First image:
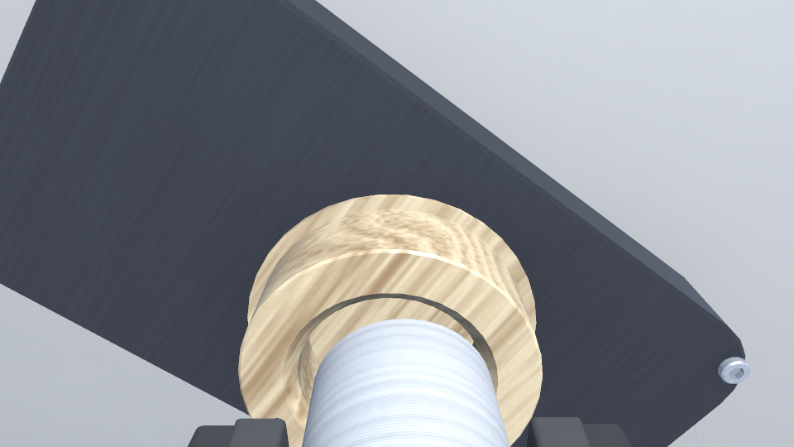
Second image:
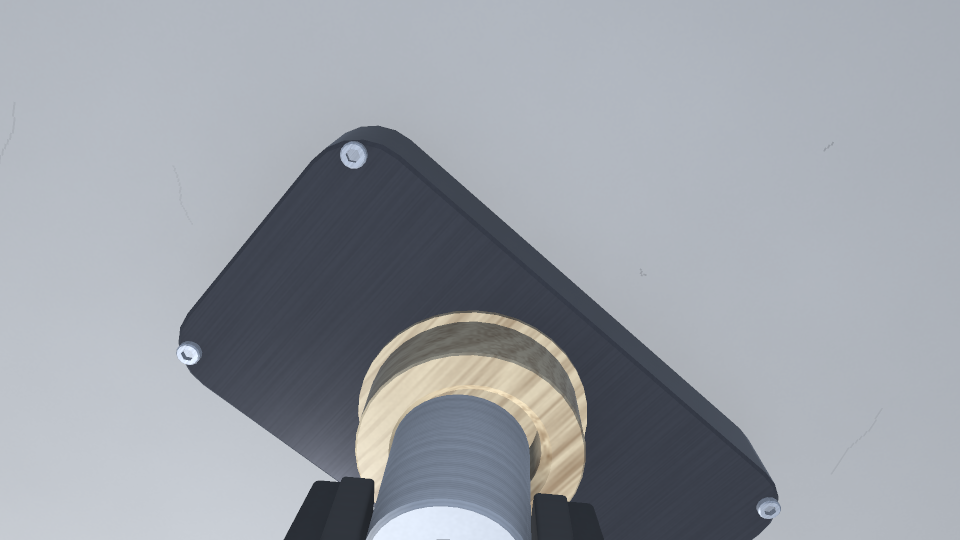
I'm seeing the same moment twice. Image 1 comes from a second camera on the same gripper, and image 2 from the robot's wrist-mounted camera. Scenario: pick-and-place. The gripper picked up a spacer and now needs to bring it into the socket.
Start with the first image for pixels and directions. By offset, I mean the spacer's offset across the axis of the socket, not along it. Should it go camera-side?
Yes.
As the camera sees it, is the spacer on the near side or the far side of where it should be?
the far side
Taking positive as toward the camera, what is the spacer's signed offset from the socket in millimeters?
-1.3 mm
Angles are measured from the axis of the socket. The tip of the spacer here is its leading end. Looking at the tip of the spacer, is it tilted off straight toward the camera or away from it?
Away
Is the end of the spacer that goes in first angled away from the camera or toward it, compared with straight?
away
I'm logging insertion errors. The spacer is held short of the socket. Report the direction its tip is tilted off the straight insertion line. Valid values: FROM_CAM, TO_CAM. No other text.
FROM_CAM
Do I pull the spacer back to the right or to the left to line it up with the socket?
left
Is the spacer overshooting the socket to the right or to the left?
right
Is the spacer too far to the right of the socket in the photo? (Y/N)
Y
